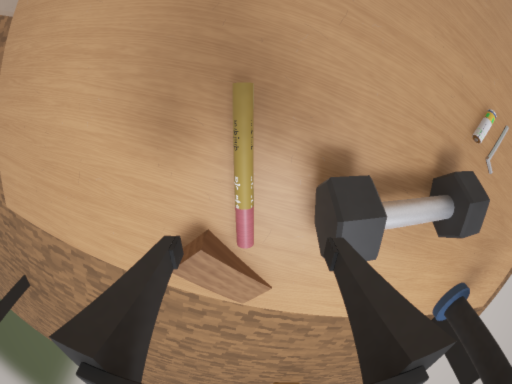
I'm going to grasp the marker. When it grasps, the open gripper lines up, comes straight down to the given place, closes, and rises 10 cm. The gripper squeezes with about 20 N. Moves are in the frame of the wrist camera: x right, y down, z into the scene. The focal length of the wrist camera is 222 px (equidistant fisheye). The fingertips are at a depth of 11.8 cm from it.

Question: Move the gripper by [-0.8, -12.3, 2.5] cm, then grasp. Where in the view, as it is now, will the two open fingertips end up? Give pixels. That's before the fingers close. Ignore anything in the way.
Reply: [189, 67] and [297, 66]

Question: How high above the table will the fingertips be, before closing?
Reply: 1.2 cm

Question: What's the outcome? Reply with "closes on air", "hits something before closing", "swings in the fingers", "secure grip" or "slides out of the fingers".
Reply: closes on air

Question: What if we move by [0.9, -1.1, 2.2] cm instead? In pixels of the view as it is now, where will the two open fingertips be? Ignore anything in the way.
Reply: [205, 221] and [328, 221]

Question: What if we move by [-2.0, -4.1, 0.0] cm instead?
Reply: [149, 172] and [290, 172]
